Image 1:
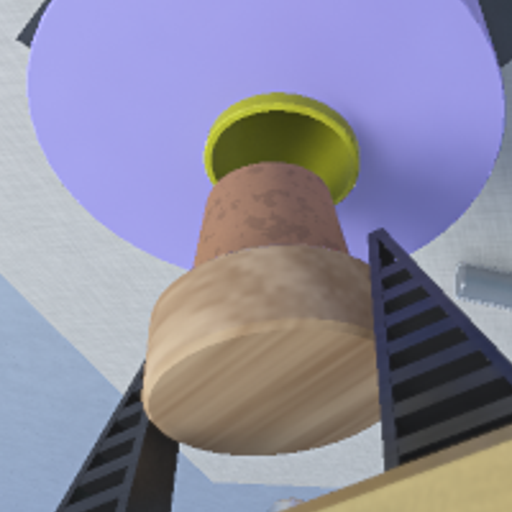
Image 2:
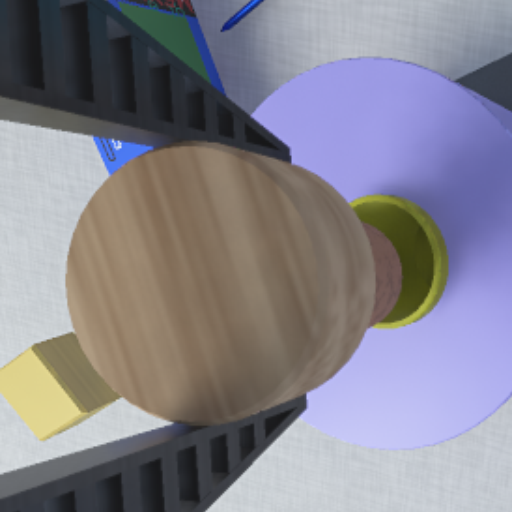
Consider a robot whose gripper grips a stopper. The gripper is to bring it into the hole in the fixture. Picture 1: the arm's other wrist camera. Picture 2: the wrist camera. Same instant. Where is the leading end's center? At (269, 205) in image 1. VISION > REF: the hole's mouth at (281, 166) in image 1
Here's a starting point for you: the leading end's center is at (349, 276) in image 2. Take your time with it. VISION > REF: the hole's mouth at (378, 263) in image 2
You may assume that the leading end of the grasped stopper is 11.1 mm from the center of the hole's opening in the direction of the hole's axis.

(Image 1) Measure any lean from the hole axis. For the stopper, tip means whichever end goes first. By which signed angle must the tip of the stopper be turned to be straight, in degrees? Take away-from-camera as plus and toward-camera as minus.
+3°
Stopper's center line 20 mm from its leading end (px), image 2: (287, 279)
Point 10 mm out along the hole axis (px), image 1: (277, 198)
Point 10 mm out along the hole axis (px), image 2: (351, 266)
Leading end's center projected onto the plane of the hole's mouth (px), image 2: (379, 271)
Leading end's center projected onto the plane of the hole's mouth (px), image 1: (273, 169)

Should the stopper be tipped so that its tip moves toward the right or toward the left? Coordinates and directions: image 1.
Its tip should move toward the right.

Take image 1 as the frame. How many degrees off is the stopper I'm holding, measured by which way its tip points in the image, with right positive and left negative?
-8°
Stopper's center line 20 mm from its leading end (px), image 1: (274, 288)

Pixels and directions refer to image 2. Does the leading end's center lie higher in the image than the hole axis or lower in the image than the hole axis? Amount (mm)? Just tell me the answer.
2 mm lower

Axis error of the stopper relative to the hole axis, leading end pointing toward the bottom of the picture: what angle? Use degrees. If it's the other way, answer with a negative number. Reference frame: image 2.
+4

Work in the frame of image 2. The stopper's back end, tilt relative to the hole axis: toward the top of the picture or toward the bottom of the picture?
Up
